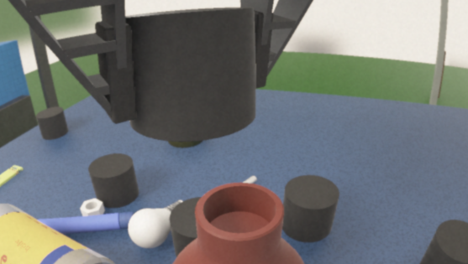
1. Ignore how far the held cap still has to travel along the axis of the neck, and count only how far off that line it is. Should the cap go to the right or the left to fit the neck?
It should go to the right.

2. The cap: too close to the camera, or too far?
Too close

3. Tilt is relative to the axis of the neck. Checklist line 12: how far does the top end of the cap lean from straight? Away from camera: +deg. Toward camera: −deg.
3°
